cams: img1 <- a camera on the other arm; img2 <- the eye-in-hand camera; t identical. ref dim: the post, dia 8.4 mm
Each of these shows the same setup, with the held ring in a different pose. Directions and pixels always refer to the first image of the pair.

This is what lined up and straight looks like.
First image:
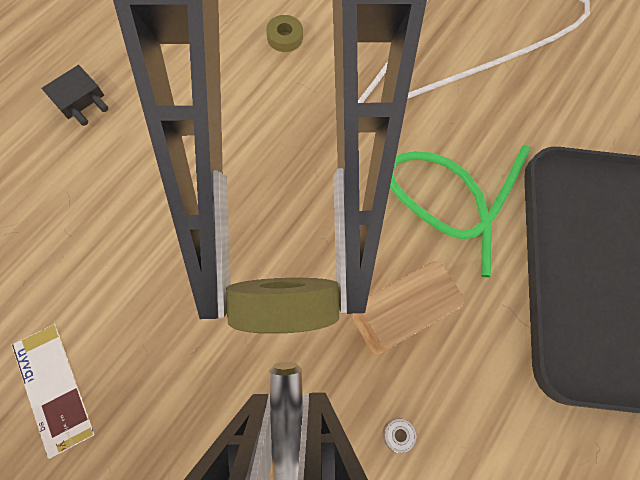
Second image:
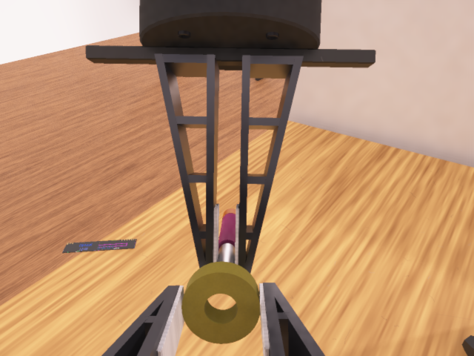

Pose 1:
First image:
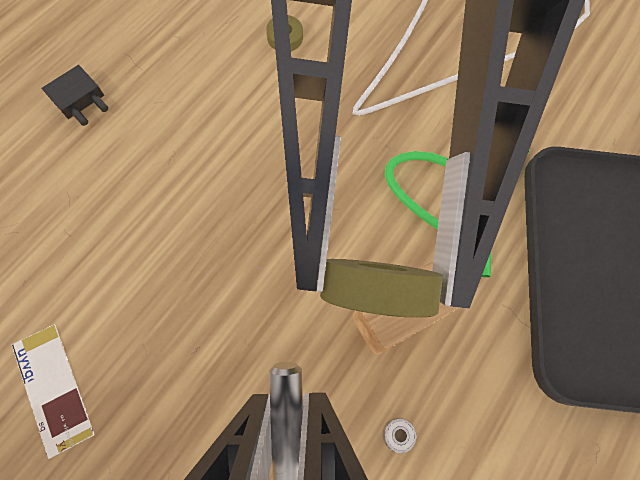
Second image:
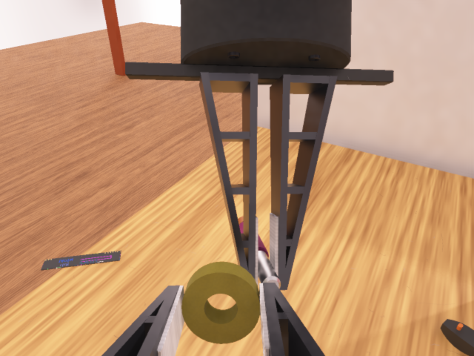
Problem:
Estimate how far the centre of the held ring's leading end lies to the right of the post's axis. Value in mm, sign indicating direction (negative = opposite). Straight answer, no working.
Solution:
23.3
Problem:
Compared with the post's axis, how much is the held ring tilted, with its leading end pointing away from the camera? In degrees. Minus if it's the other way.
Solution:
-1
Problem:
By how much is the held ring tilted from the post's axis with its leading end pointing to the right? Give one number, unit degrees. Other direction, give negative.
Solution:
-8
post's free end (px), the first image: [285, 365]
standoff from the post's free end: 16.3 mm

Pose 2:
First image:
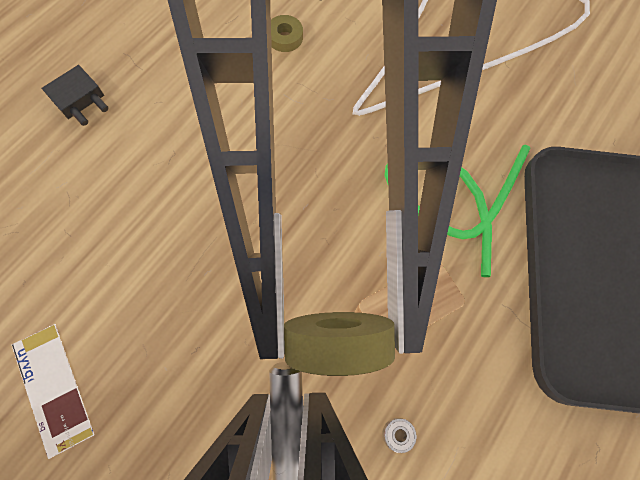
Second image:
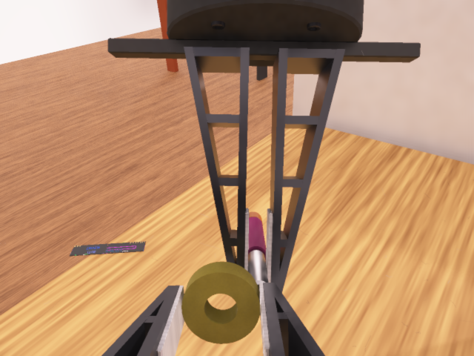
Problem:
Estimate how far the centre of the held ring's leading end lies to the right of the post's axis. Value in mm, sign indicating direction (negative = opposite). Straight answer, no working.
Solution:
13.9
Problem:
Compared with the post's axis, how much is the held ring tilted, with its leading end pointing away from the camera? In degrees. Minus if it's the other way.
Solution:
0
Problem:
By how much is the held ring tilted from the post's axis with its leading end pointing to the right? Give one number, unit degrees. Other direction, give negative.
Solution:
0
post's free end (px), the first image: [285, 365]
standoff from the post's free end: 1.2 mm

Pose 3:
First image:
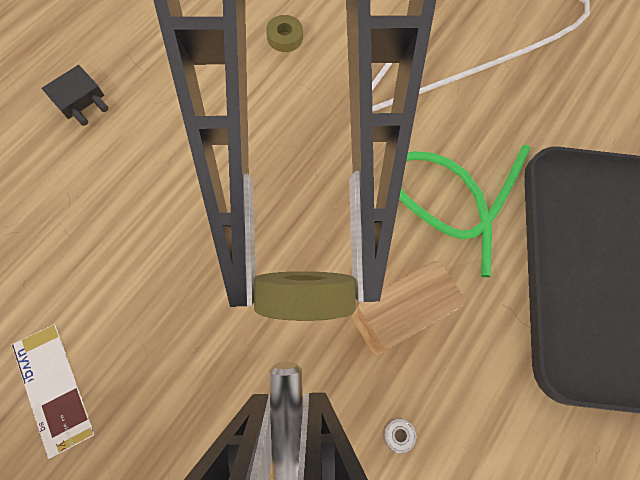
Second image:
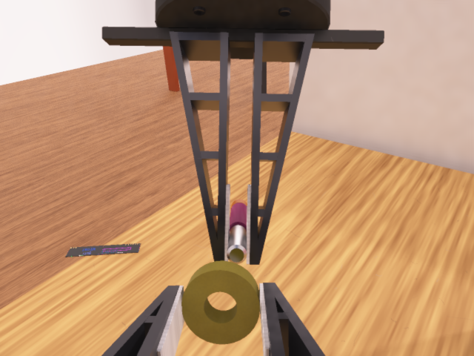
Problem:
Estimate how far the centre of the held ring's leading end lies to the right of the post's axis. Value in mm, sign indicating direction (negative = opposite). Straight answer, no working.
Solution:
5.6
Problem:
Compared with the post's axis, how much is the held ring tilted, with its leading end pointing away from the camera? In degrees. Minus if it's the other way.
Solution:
0
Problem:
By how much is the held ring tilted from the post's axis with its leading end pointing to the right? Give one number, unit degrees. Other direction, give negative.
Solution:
-2
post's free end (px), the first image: [285, 365]
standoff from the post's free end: 11.9 mm
